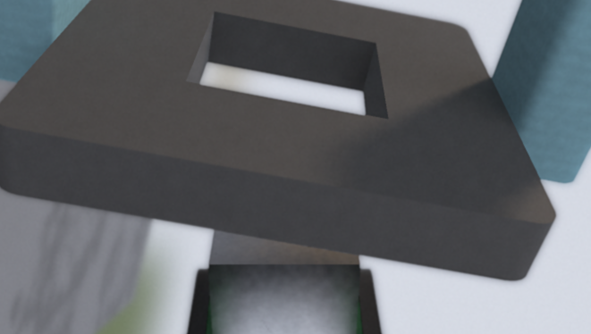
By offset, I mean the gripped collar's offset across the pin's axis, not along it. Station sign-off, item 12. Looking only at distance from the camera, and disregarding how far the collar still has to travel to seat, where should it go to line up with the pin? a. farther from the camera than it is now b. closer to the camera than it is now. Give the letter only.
a

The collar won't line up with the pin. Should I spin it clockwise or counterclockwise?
Spin it 3° counterclockwise.

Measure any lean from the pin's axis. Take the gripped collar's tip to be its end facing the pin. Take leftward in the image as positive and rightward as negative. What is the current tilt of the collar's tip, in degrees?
10°

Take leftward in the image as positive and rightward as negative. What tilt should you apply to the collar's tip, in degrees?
-10°

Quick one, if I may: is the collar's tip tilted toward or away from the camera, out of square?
Away
